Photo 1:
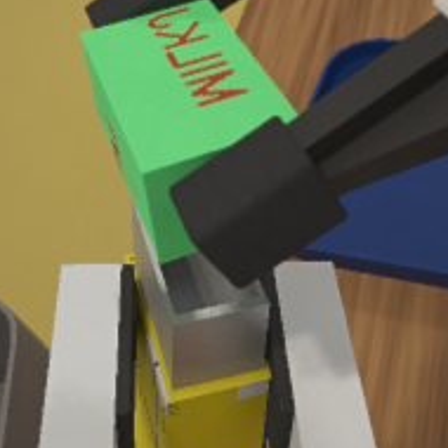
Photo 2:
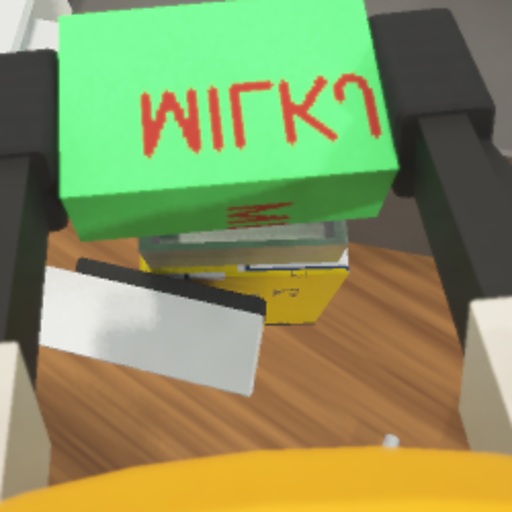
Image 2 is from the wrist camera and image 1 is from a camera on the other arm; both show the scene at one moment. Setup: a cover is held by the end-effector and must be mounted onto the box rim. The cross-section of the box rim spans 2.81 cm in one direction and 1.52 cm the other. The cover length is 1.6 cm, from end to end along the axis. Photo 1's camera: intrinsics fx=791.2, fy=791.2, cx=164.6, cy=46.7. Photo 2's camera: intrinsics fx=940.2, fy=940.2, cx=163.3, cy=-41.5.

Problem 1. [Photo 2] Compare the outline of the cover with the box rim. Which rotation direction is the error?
Counterclockwise

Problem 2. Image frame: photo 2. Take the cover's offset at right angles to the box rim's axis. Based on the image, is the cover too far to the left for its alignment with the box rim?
Yes

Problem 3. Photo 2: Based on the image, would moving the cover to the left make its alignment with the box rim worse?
Yes

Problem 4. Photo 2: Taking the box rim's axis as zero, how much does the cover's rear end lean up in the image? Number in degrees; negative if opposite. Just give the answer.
7

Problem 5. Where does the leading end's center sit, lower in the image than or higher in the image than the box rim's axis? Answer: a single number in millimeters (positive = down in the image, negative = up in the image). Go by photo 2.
-1.2

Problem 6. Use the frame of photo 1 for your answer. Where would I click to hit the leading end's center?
[192, 160]

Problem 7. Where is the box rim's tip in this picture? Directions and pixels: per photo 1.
[195, 244]

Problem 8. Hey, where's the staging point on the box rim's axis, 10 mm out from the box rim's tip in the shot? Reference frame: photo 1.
[195, 200]

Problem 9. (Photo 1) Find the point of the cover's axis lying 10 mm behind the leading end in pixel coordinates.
[184, 107]

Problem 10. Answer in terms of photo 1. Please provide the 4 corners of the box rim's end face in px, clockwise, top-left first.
[131, 194], [213, 178], [269, 303], [172, 325]

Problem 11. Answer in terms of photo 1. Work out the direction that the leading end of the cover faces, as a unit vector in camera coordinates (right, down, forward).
[0.13, 0.82, 0.55]

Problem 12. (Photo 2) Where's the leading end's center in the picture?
[219, 144]

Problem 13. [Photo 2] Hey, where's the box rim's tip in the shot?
[239, 190]

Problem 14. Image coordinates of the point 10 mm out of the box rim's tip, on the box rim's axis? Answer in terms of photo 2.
[238, 174]

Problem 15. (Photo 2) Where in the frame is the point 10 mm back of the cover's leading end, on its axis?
[218, 110]

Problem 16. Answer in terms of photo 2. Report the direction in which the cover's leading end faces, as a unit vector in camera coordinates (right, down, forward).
[0.05, 0.53, 0.84]

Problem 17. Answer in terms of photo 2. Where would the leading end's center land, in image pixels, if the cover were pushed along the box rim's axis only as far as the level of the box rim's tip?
[223, 182]

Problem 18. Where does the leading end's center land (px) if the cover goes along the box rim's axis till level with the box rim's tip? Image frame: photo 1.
[191, 255]

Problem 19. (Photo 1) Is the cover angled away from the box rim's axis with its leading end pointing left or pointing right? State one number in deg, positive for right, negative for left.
7
